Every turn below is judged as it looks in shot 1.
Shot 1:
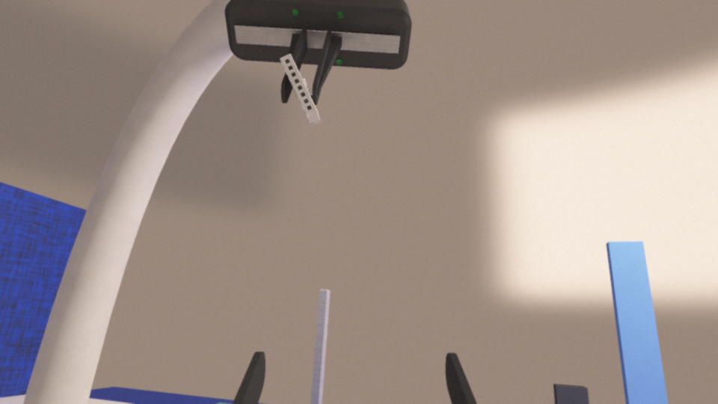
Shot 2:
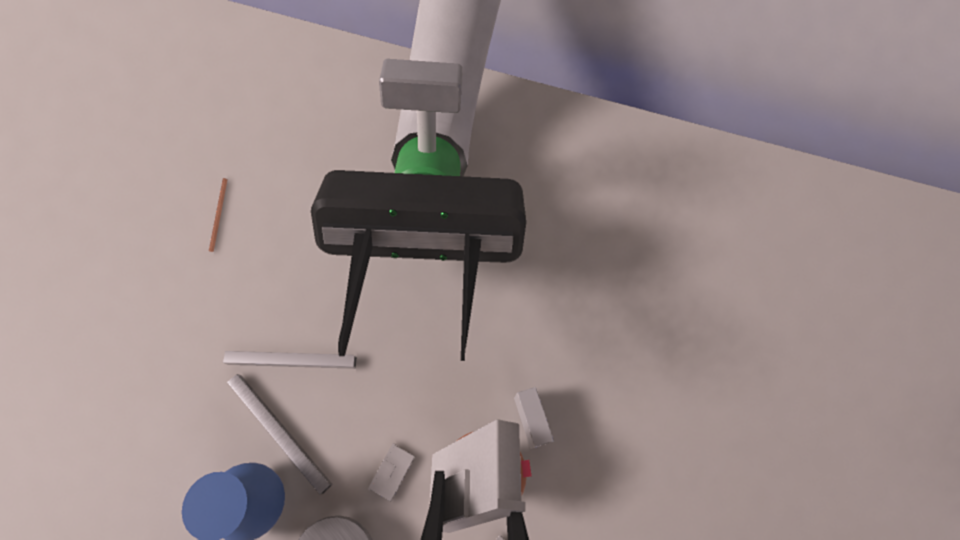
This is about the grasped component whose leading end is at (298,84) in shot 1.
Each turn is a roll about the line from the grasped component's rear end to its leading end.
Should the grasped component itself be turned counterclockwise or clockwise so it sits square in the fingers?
clockwise
